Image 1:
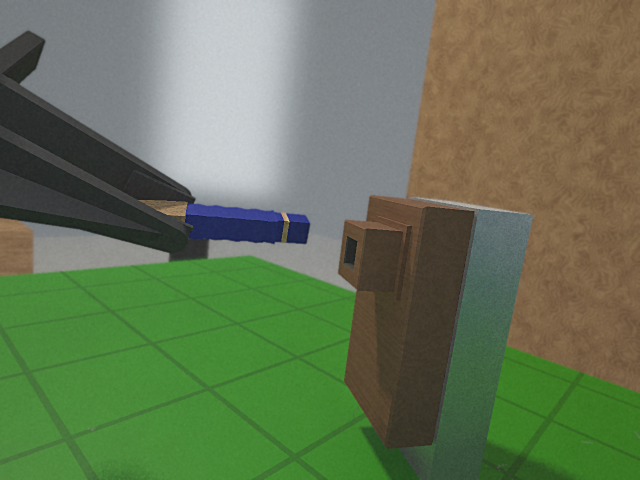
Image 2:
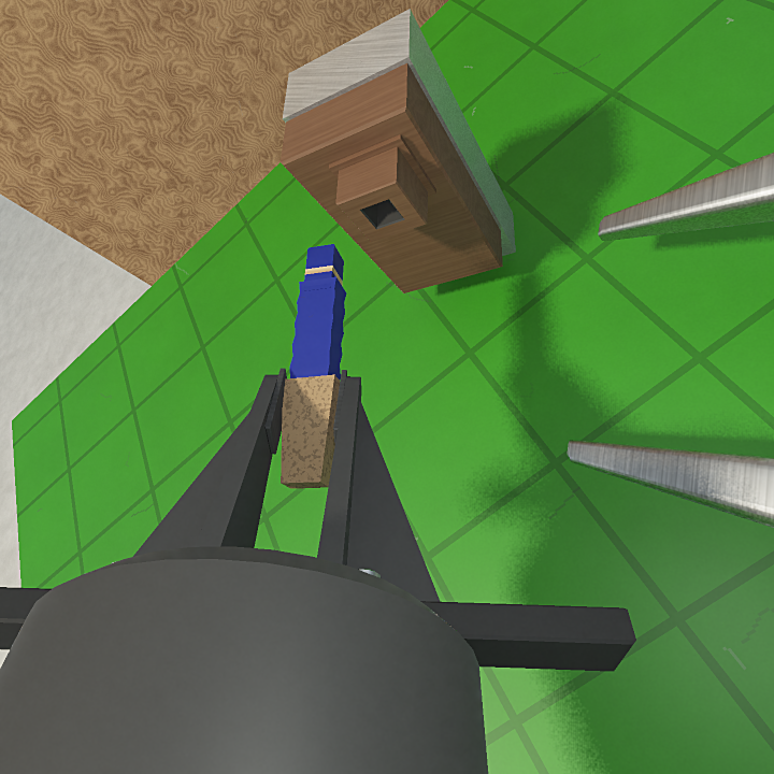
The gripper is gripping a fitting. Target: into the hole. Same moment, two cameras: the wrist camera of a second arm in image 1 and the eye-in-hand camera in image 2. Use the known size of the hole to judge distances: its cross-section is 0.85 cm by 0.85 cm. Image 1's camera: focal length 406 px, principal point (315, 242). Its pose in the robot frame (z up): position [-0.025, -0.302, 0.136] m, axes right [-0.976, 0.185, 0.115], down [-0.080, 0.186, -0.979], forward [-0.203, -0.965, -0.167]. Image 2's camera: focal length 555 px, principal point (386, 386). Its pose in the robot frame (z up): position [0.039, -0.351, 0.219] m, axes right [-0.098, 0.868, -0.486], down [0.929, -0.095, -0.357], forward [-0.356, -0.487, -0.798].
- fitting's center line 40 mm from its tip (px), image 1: (183, 219)
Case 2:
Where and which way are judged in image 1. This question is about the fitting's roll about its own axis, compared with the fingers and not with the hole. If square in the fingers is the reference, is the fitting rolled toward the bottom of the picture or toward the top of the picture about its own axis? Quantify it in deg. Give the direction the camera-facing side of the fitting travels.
up, 15.0 degrees
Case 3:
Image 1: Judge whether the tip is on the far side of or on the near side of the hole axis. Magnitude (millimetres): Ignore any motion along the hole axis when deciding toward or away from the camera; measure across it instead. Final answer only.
far side, 14.3 mm
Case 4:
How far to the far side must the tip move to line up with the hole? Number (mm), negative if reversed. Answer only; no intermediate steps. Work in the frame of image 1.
-14.3
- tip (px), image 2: (326, 253)
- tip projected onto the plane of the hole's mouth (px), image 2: (329, 222)
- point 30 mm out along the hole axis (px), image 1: (255, 247)
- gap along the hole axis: 11.0 mm
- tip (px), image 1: (306, 229)
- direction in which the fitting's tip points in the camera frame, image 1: [0.96, 0.07, 0.28]
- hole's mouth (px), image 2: (382, 214)
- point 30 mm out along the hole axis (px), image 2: (378, 307)
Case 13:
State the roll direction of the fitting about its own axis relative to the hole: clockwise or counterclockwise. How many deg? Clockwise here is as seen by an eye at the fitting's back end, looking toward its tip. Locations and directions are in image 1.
clockwise, 13.5 degrees
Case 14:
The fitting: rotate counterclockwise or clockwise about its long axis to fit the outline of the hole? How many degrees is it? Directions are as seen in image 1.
counterclockwise, 13.5 degrees
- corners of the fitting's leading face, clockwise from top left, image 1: (306, 214), (310, 223), (307, 244), (302, 235)
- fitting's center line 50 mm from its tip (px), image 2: (310, 423)
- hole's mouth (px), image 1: (350, 253)
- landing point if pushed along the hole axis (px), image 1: (336, 231)
